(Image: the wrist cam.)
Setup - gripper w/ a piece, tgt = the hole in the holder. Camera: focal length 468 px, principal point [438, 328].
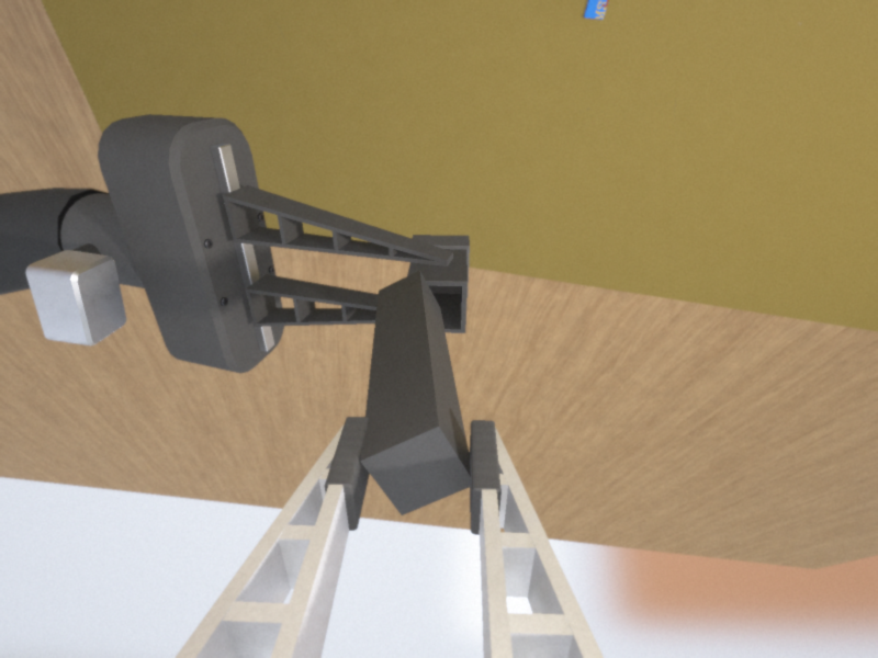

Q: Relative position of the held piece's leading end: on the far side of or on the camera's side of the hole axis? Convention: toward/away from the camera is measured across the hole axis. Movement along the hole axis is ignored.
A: Camera's side
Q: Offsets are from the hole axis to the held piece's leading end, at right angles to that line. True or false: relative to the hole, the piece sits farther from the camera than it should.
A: False
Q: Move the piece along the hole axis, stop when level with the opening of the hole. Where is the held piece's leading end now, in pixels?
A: [411, 291]
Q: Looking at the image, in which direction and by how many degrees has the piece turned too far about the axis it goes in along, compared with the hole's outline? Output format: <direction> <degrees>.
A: counterclockwise 26
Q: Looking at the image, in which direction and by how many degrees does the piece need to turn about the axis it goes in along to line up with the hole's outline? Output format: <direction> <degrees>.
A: clockwise 26
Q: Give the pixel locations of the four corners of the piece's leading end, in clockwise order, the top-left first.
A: [378, 290], [419, 269], [440, 308], [400, 327]
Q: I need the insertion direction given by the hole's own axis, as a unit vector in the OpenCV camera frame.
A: [0.04, -0.53, 0.85]
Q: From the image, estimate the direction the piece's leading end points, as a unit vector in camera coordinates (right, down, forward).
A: [-0.08, -0.44, 0.90]
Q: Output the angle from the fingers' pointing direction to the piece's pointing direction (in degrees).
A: 7
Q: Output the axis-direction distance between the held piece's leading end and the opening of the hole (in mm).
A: 7.2
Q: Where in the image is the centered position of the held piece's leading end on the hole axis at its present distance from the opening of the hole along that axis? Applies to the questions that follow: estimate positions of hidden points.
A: [436, 315]
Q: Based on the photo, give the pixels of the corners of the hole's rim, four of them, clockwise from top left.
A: [411, 285], [462, 286], [460, 329], [413, 328]
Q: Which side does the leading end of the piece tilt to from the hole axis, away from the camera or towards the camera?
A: Away
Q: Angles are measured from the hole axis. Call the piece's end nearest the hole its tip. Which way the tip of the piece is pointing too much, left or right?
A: It points too much to the left.
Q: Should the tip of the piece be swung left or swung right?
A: It should be swung right.
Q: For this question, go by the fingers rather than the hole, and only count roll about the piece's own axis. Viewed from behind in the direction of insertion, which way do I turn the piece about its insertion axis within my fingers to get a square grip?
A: Clockwise
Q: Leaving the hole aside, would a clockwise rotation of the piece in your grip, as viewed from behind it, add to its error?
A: No
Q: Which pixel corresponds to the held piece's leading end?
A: [409, 299]
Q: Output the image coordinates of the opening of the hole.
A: [436, 308]
